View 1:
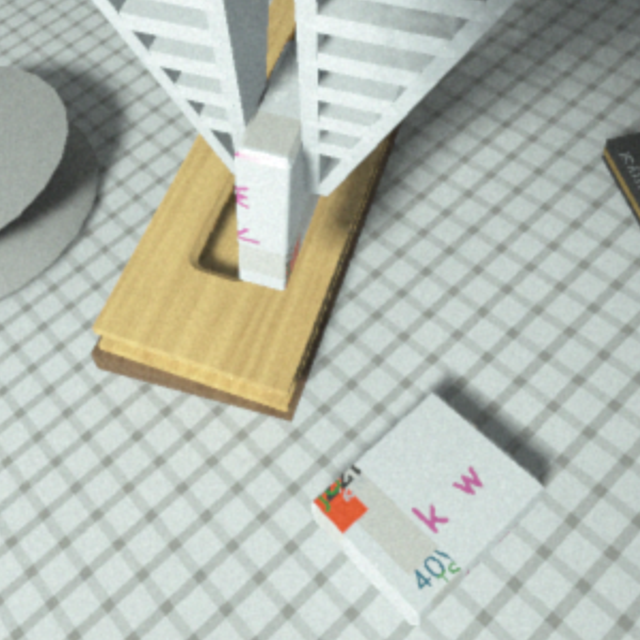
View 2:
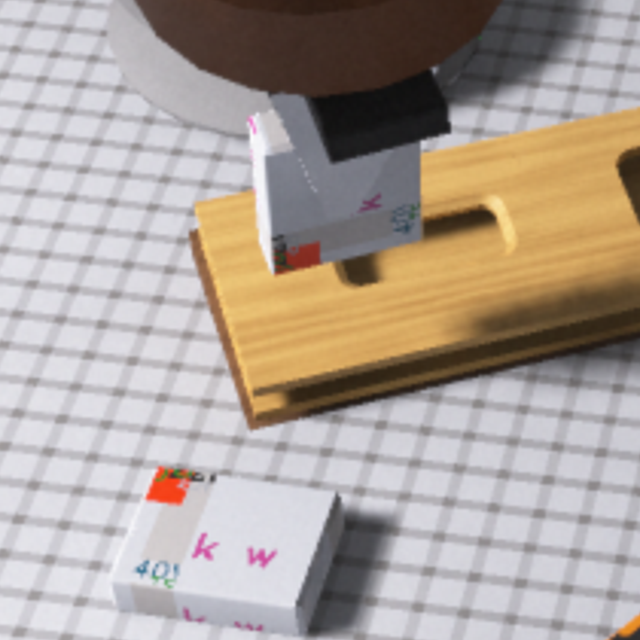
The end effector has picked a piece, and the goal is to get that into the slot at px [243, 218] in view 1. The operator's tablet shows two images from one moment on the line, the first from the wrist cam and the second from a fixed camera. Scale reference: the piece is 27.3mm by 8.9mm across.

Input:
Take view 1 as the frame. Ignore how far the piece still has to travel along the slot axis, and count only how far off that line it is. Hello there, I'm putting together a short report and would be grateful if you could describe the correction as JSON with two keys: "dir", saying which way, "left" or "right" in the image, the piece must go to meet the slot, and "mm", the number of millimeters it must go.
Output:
{"dir": "left", "mm": 8.4}
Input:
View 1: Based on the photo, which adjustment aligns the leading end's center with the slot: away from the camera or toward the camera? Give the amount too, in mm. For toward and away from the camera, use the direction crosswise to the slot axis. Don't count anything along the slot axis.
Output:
23.0 mm away
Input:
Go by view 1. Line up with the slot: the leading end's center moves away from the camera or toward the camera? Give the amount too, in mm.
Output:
23.0 mm away
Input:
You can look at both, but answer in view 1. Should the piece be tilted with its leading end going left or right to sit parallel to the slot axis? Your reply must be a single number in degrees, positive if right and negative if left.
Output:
1
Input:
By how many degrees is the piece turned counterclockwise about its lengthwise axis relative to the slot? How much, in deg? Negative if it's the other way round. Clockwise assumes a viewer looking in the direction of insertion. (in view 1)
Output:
2
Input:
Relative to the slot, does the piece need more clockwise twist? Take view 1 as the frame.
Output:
Yes.
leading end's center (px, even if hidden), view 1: [283, 231]
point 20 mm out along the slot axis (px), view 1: [240, 161]
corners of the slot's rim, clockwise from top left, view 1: [242, 163], [290, 177], [245, 277], [193, 262]
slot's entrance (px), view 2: [422, 240]
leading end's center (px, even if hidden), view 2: [341, 242]
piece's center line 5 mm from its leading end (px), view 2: [340, 224]
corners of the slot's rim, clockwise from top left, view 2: [332, 232], [491, 197], [510, 248], [350, 284]
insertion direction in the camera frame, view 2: [-0.10, 0.52, 0.85]
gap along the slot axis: 26.0 mm
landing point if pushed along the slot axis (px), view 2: [349, 329]
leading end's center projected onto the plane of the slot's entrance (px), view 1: [282, 300]
